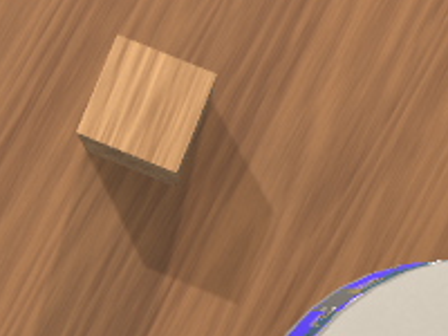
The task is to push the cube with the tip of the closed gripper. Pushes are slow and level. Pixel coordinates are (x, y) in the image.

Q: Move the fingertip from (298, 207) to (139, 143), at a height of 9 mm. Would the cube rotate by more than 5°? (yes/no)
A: yes
